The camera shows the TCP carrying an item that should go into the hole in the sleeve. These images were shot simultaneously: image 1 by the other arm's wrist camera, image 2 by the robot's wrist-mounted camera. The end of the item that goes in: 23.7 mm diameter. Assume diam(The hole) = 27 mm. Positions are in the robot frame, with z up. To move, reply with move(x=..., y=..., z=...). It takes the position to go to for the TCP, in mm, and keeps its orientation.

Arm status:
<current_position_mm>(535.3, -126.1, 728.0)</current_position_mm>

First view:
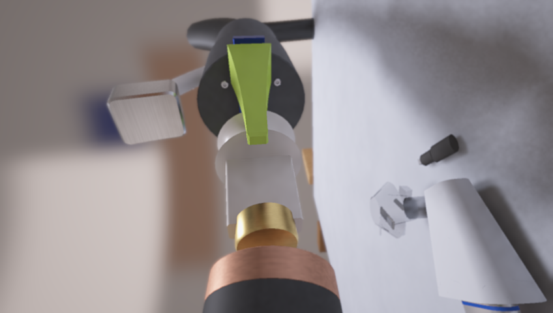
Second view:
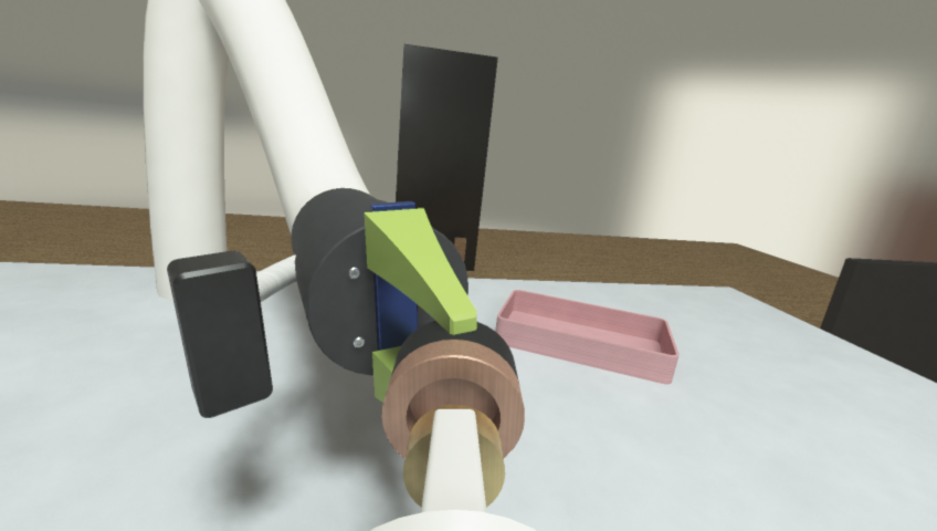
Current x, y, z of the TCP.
(535.3, -126.1, 728.0)
